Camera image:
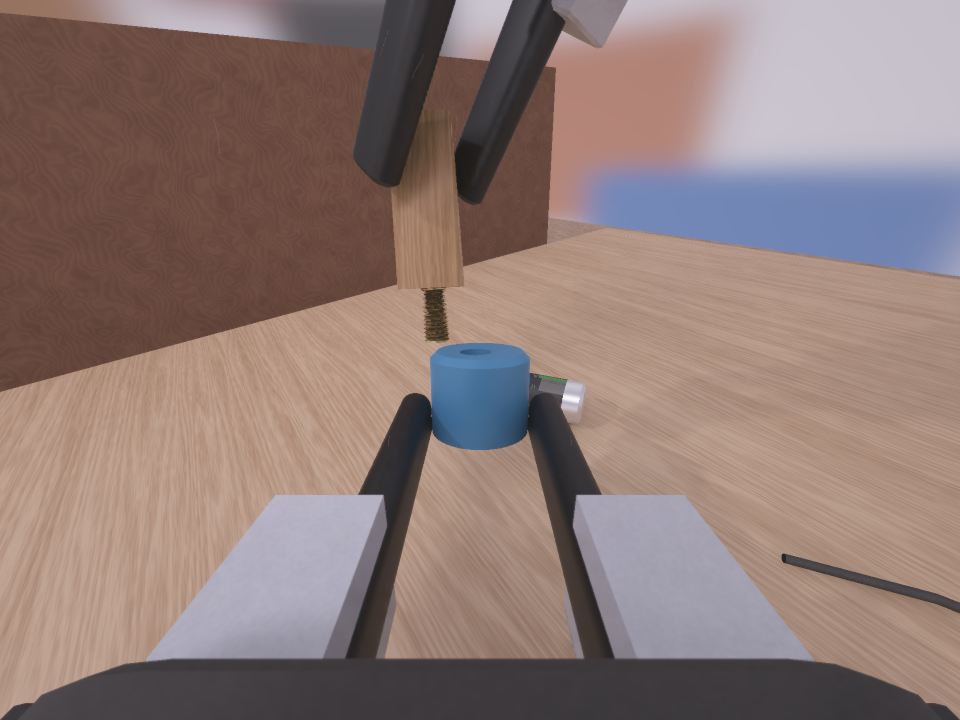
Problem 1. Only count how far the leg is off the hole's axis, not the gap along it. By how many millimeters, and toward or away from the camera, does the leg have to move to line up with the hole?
16 mm toward the camera.
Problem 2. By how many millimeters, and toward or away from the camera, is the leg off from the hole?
16 mm away from the camera.
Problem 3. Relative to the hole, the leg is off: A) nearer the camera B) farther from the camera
B
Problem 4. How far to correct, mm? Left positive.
-14 mm
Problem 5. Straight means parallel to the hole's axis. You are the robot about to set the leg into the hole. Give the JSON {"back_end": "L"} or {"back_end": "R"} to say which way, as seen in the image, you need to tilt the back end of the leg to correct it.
{"back_end": "R"}
